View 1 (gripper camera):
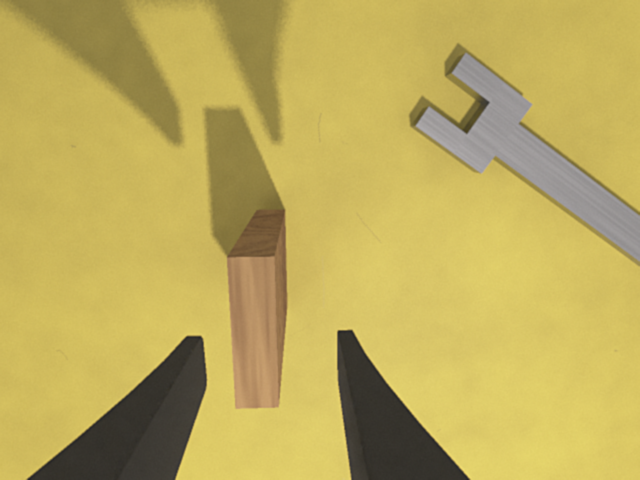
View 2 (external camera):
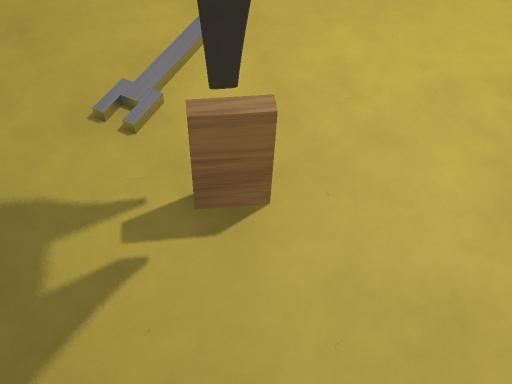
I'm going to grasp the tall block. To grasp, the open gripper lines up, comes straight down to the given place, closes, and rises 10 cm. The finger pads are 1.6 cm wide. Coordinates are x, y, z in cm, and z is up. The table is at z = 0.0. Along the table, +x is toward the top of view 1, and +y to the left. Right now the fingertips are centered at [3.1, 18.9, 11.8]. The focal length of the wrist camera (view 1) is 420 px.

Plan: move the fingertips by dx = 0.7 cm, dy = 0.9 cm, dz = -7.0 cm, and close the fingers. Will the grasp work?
Yes.

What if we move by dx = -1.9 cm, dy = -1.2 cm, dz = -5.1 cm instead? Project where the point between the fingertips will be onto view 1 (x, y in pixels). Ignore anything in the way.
[311, 336]

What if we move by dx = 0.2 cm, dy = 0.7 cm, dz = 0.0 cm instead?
[243, 350]

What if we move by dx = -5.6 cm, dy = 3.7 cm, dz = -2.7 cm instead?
[178, 462]

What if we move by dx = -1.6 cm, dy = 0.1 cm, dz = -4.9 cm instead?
[279, 332]

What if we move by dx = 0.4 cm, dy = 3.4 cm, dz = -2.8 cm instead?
[173, 305]

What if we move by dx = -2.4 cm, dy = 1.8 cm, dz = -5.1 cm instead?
[237, 347]

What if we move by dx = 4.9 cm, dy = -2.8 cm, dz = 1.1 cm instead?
[388, 181]

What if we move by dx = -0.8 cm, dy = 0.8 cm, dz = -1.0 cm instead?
[248, 364]
